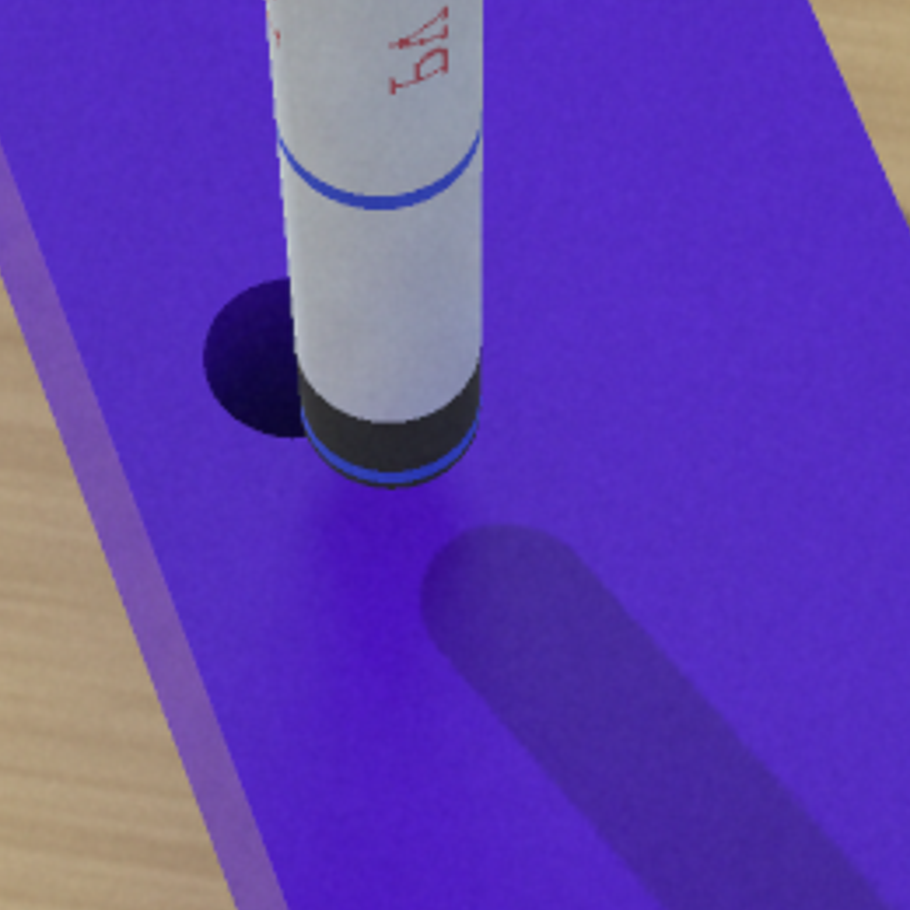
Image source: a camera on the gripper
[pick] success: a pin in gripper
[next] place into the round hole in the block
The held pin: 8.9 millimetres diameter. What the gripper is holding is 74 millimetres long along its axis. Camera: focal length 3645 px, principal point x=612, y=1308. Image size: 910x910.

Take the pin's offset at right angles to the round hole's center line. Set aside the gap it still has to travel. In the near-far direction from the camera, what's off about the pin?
It's too near the camera.
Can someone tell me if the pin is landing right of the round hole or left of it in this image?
It's landing right of it.
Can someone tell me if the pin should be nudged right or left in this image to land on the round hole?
It should be nudged left.
